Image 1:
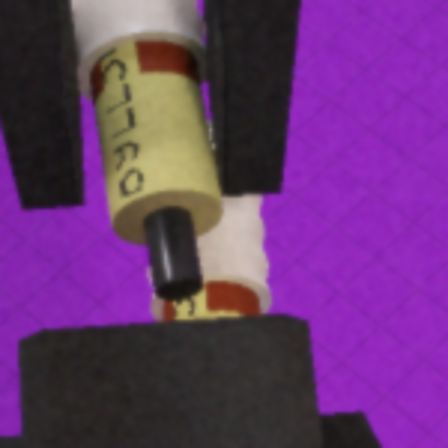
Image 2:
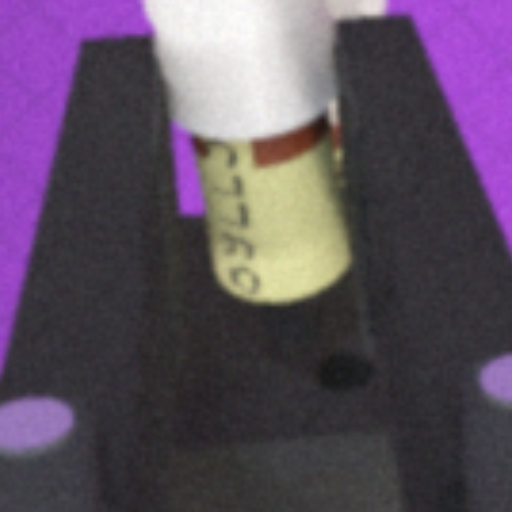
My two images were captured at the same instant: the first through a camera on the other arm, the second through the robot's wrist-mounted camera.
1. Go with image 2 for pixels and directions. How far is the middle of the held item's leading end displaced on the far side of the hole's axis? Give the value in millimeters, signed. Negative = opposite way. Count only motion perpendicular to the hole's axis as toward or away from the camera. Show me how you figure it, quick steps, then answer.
Image 2: tip at [296, 329], hole at [342, 372]
Image 1: tip at [179, 290], hole at [223, 357]
Let g be the gap along the axis, d the offset away from image 2's camera, and s the offset to the right in image 2
s ≈ -3.9 mm
In image 2 it looks 4.0 mm out along the axis: 0.78 g + 0.63 d + 0.01 s = 4.0
In image 1 it looks 7.0 mm out along the axis: 0.9 g - 0.44 d - 0.01 s = 7.0
Solving: g = 6.8 mm, d = -2.0 mm
Answer: -2.0
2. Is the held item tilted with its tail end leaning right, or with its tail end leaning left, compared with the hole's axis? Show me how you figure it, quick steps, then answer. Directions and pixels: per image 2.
Tip at [296, 329]
30 mm back along its center line: [244, 39]
If it were straight, that would be at [273, 27]
The difference has a component of 28.8 px left
At about 12.68 px/mm, that's 28.8 / 12.68 = 2.3 mm
Its tail end leans asin(2.3 / 30) = 4° that way, so its tip points right
Answer: left
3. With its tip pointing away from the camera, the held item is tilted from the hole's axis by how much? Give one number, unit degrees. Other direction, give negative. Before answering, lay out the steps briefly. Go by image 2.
Tip at [296, 329]
30 mm back along its center line: [244, 39]
If it were straight, that would be at [273, 27]
The difference has a component of 8.6 px towards the camera
At about 6.05 px/mm, that's 8.6 / 6.05 = 1.4 mm
Its tail end leans asin(1.4 / 30) = 3° that way, so its tip points away from the camera
Answer: 3
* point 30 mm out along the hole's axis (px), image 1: [201, 104]
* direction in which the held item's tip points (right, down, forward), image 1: [0.16, 0.94, -0.30]
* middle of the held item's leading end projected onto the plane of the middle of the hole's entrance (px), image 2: [300, 389]
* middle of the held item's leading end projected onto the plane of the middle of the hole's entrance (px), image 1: [184, 351]
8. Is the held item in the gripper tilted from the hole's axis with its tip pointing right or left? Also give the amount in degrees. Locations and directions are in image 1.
right, 4°
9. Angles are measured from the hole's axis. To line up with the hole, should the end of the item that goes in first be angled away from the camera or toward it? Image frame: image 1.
toward
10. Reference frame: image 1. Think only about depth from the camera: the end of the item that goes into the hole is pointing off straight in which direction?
Away from the camera
